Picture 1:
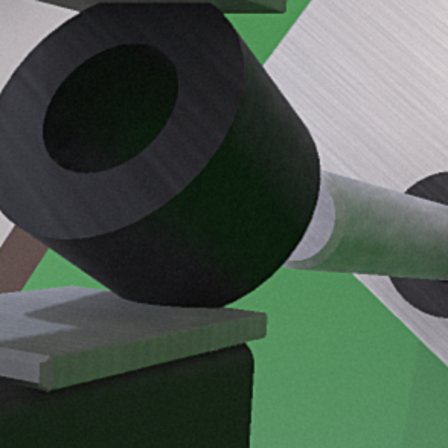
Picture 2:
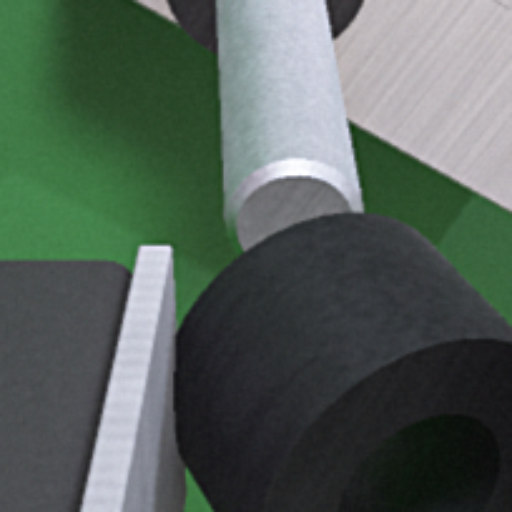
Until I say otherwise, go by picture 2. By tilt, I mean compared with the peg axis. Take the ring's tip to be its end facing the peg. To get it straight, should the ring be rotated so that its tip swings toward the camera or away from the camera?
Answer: Away from the camera
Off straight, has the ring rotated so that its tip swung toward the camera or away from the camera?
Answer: Toward the camera
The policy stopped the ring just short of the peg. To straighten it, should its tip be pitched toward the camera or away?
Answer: Its tip should be pitched away from the camera.
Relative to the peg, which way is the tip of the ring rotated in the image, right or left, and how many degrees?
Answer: Left, 22 degrees
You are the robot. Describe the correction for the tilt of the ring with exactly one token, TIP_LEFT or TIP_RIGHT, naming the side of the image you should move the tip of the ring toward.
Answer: TIP_RIGHT
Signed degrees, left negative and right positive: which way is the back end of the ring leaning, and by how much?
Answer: +22°
